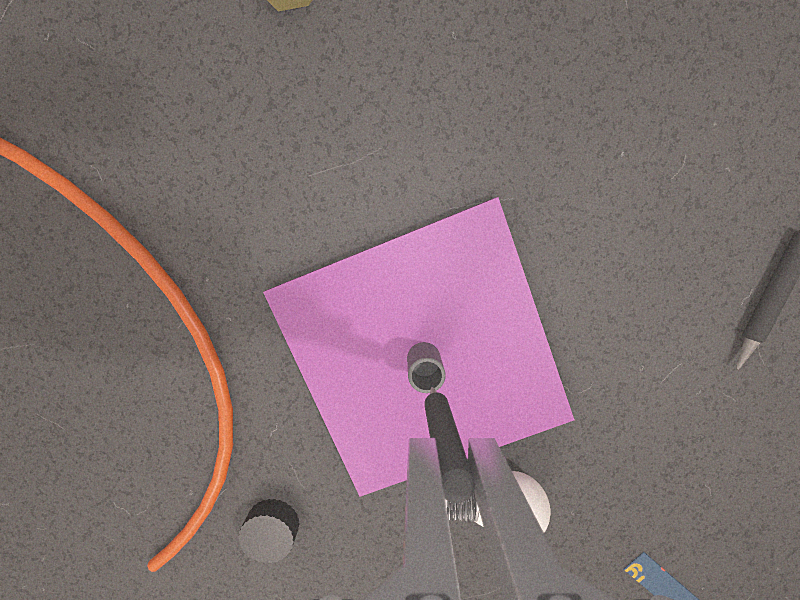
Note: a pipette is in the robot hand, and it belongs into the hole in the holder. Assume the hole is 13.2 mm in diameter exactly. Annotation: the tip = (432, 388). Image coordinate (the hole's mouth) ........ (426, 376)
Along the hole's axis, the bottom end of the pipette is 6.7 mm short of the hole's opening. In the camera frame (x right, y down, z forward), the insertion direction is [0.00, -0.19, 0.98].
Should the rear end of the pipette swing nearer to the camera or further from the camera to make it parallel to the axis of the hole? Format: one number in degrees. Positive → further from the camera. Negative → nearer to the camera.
3
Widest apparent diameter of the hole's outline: 30 px
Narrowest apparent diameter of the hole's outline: 28 px
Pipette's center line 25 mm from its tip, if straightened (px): (437, 416)
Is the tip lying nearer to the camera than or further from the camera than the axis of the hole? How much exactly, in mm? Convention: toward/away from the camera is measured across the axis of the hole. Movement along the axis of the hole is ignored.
3 mm further
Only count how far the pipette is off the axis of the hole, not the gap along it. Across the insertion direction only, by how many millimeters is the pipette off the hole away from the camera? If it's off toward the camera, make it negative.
+3 mm
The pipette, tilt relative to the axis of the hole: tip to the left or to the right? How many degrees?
1 degree left
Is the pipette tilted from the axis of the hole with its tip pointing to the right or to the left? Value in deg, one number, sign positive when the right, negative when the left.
-1
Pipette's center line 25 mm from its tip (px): (438, 412)
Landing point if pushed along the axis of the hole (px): (431, 382)
